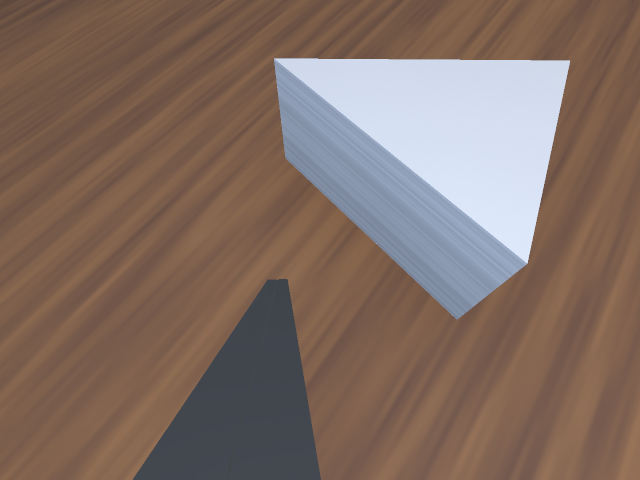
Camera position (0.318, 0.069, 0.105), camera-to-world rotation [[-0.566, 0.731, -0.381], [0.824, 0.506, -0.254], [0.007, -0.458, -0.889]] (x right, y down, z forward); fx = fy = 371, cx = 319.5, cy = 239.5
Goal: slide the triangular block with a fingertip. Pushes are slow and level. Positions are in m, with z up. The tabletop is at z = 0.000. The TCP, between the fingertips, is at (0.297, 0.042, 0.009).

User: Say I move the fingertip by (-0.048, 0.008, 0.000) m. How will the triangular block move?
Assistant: It slides, and turns clockwise by about 15° (seen from above).

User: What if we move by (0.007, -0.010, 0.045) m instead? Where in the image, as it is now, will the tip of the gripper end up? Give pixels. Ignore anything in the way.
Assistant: (176, 206)

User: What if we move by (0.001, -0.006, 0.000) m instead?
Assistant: (258, 284)

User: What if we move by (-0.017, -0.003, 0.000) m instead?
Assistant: (307, 242)
